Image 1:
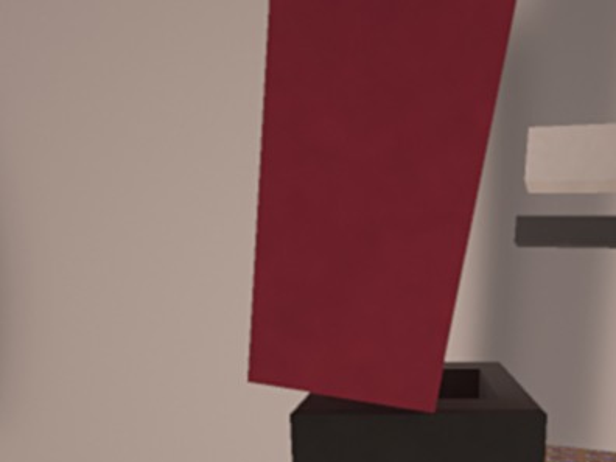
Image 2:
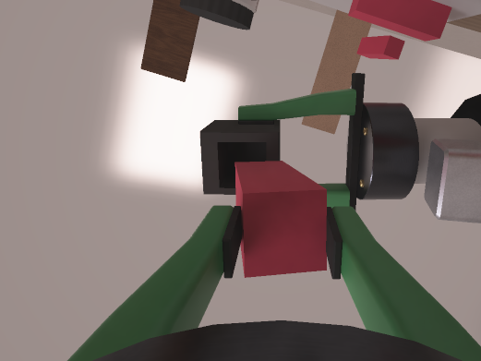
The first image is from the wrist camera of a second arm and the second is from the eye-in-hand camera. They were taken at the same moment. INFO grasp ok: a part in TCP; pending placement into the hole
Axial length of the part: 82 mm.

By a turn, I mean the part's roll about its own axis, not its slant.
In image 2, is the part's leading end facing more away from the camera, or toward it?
away
